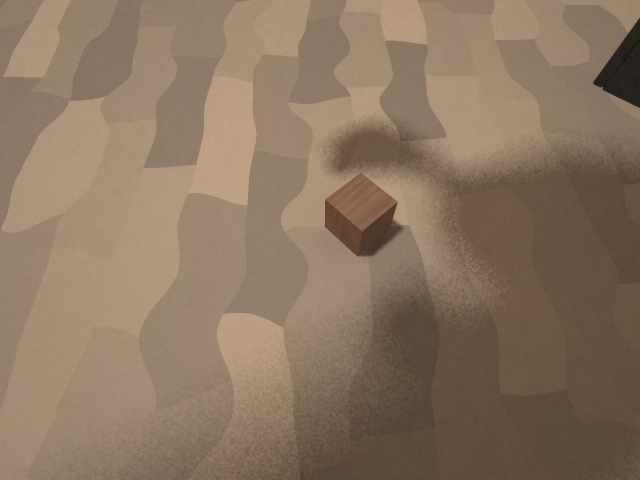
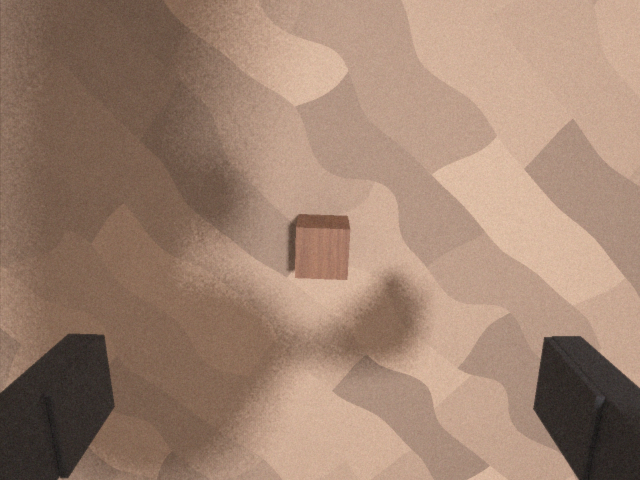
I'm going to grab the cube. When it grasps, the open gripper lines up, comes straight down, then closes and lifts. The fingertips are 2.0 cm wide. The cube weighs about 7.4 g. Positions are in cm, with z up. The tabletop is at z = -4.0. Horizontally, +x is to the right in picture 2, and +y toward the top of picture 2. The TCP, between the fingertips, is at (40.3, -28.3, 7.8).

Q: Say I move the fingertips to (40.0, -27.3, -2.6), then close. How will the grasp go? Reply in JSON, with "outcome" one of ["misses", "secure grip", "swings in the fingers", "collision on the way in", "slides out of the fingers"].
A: {"outcome": "secure grip"}
